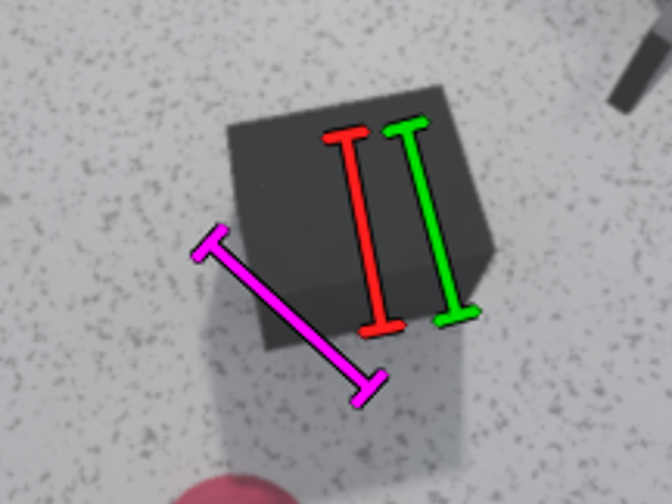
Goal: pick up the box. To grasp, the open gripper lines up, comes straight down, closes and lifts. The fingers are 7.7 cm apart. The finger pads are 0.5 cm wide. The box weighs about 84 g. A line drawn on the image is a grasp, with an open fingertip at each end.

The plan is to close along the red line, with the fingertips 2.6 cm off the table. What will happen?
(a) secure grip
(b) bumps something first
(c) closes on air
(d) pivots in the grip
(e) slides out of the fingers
a
